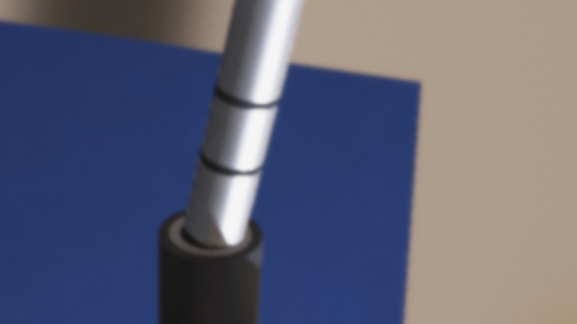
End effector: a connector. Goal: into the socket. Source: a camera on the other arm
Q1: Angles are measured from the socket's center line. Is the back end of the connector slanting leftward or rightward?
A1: It slants rightward.
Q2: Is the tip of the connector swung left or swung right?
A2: It's swung left.
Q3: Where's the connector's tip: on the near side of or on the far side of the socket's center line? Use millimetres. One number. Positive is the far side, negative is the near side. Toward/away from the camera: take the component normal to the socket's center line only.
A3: -4
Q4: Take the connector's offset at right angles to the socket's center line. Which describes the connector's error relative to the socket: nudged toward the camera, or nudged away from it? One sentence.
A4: It's nudged toward the camera.
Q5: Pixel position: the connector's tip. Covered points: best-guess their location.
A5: (212, 235)
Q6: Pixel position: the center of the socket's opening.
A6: (210, 233)
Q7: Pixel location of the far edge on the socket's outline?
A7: (210, 217)
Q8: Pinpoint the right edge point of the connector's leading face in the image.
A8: (232, 239)
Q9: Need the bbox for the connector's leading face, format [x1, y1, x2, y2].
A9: [191, 224, 232, 247]
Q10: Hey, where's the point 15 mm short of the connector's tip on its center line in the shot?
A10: (242, 109)
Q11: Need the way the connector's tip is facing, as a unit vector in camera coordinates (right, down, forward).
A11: [-0.15, 0.88, 0.46]
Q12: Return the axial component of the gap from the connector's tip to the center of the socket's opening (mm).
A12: 2
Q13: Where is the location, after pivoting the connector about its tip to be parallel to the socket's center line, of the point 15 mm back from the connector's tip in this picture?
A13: (215, 107)
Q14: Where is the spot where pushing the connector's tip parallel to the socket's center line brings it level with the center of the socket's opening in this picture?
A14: (211, 254)
